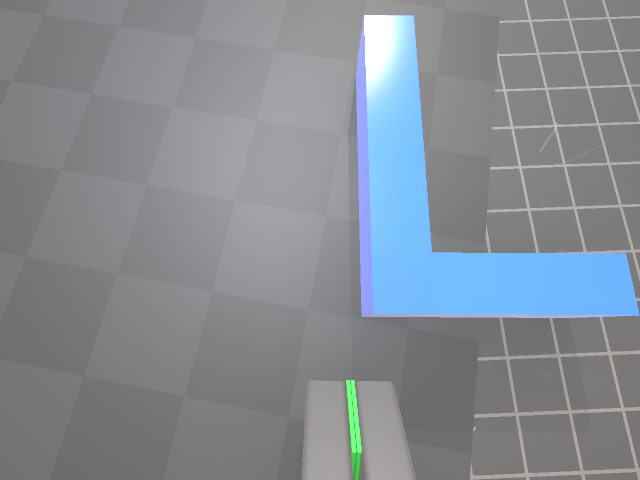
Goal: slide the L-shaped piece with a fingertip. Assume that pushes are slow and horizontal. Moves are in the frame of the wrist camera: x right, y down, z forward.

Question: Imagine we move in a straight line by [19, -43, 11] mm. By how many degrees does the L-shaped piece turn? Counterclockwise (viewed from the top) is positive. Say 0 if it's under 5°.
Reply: 0

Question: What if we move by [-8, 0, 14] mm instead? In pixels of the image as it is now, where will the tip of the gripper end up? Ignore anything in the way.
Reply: [326, 384]

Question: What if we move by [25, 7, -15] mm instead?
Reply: [436, 449]
